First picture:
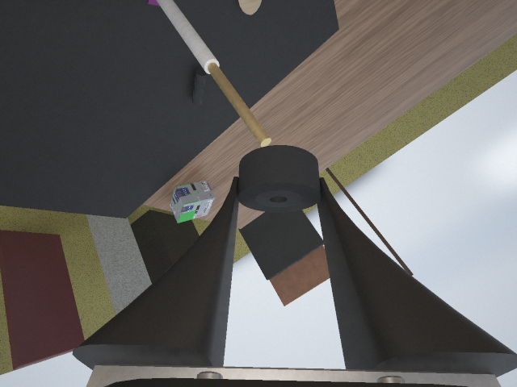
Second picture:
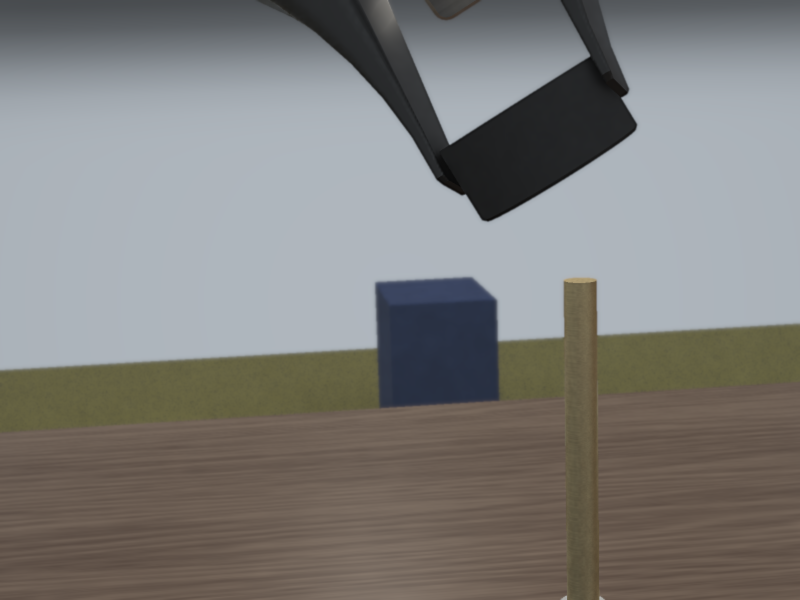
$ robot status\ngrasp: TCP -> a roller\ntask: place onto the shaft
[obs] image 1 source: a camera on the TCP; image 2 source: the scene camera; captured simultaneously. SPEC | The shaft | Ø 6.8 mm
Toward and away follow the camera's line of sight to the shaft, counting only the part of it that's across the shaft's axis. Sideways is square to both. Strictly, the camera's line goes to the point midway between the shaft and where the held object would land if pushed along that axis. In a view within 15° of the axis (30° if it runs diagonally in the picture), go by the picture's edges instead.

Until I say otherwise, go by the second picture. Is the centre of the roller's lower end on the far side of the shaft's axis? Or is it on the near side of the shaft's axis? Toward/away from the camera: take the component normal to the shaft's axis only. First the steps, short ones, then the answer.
The second picture: leading end at (560,175), shaft at (580,280)
The first picture: leading end at (278,165), shaft at (265,142)
Let g be the gap along the axis, d the offset away from the second picture's camera, and s the offset to the right in the second picture
s ≈ -3.7 mm
In the second picture it looks 21.5 mm out along the axis: 0.99 g + 0.17 d = 21.5
In the first picture it looks 12.2 mm out along the axis: 0.86 g - 0.5 d + 0.11 s = 12.2
Solving: g = 20.1 mm, d = 9.4 mm
So: Far side
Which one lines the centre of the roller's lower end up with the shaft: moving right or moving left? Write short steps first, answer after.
Leading end at (560,175), shaft at (580,280)
Gap along the axis ≈ 20.2 mm
Pushed straight on, it lands at (561,272)
Its miss has a component of 18.0 px left
Scale that way ≈ 4.91 px/mm
Offset = 18.0 / 4.91 = 3.7 mm
So: Right
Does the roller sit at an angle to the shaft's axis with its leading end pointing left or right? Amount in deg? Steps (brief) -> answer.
Leading end at (560,175)
10 mm back along its center line: (535,134)
If it were straight, that would be at (560,127)
The difference has a component of 25.0 px left
At about 4.9 px/mm, that's 25.0 / 4.9 = 5.1 mm
Its tail end leans asin(5.1 / 10) = 31° that way, so its leading end points right
So: 31 degrees right
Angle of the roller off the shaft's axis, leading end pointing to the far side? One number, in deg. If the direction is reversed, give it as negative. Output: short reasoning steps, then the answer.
If it were straight, the roller would be seen about 85° from end-on
It's seen about 87° from end-on
Its tail end leans 87 - 85 = 2° to the far side, so its leading end points to the near side
So: -2
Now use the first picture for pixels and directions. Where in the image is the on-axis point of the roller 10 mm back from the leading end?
(278,184)
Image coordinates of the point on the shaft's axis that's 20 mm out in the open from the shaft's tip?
(285,170)
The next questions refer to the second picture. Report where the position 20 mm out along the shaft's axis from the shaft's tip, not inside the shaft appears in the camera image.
(579,181)
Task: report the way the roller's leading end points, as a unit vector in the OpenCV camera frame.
[0.53, 0.84, 0.07]
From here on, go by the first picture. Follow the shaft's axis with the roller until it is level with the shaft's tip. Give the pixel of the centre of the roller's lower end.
(257,136)
